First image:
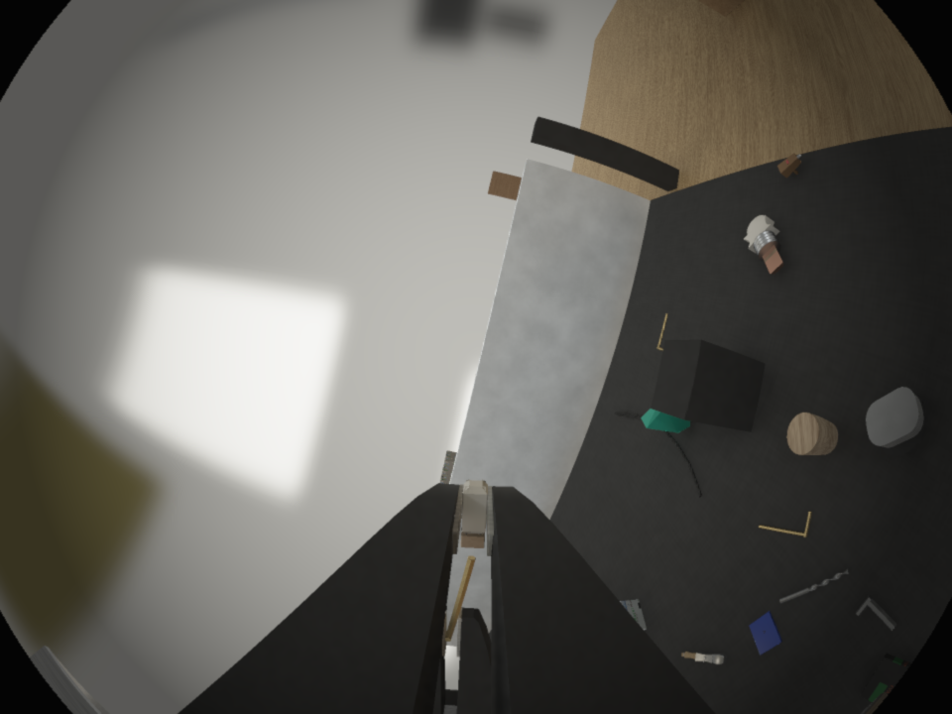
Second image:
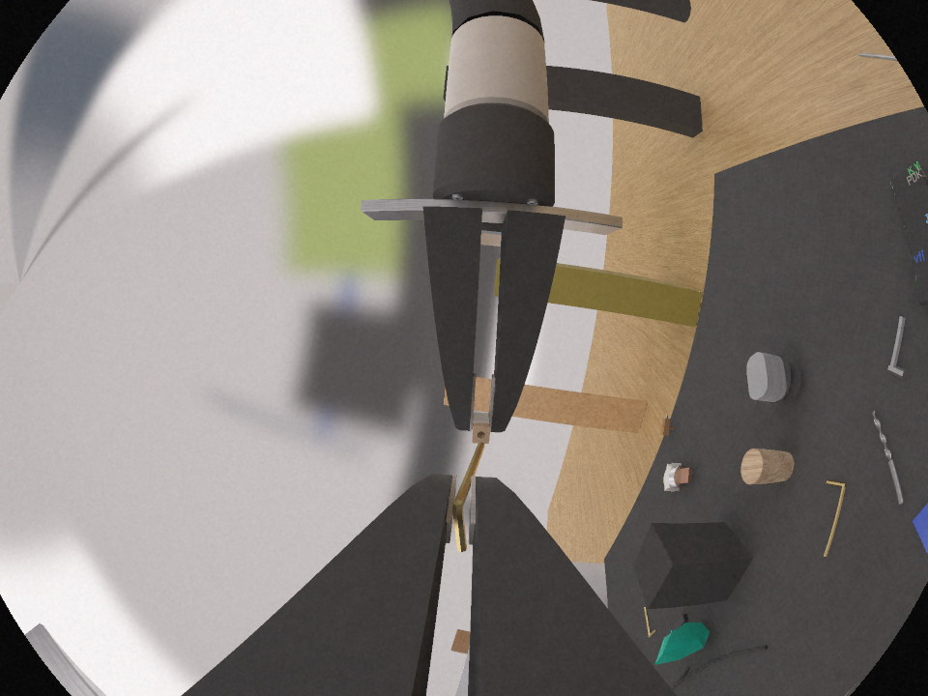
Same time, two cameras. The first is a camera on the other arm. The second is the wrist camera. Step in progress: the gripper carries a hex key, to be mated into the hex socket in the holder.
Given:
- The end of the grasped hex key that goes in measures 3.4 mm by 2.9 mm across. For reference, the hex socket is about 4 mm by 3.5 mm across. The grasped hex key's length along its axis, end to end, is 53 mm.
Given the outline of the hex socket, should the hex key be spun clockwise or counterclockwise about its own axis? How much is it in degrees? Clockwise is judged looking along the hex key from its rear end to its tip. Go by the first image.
Can't tell exactly from this view: probably between 15° clockwise and 21° counterclockwise. I'd look again from closer, or from another side.

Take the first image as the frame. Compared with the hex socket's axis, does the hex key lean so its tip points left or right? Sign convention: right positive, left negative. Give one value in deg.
9

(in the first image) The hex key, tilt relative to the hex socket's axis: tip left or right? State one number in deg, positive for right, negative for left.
9

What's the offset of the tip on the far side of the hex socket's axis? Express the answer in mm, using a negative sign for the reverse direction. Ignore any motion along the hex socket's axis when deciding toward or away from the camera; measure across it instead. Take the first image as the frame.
1.4

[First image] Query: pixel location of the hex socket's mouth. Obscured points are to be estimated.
[472, 541]

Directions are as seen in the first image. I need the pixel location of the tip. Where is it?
[471, 557]

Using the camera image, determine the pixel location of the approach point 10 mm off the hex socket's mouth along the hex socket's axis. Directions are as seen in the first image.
[471, 562]

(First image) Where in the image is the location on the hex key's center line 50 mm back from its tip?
[449, 635]

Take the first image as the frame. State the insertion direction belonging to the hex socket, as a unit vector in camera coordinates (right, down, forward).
[0.04, -1.00, -0.05]

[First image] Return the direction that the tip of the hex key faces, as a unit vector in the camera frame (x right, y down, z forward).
[0.20, -0.98, -0.05]

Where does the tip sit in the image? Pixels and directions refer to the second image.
[481, 445]

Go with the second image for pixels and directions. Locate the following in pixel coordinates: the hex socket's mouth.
[481, 435]

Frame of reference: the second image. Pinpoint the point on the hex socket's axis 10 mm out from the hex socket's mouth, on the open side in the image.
[481, 443]

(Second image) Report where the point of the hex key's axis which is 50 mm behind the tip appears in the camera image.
[458, 504]

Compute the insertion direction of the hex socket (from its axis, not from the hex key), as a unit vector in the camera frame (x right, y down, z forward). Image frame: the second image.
[0.04, -0.11, 0.99]

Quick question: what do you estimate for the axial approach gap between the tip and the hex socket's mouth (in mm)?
8.8 mm

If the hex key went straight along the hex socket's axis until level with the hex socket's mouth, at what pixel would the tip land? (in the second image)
[481, 437]

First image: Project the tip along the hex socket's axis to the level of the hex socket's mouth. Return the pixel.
[473, 539]

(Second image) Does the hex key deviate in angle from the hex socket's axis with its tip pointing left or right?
right
